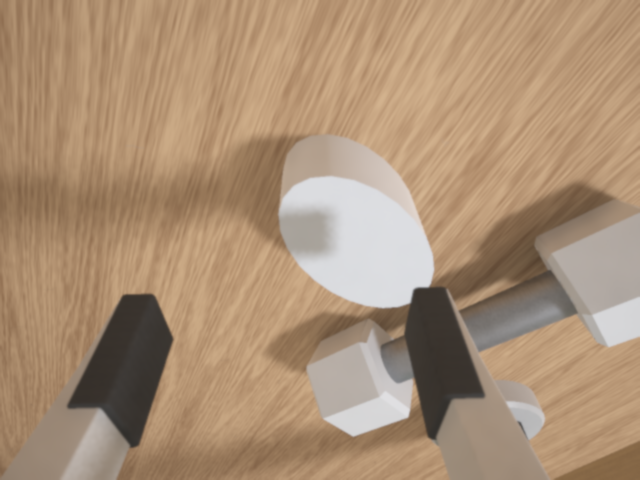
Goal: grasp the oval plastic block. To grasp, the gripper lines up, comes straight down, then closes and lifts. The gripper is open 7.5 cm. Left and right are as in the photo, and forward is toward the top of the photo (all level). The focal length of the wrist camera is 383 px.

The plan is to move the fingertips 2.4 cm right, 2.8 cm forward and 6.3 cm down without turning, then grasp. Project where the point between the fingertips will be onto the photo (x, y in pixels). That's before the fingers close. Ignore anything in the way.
(351, 139)

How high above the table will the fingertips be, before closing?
1.4 cm

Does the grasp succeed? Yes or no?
No
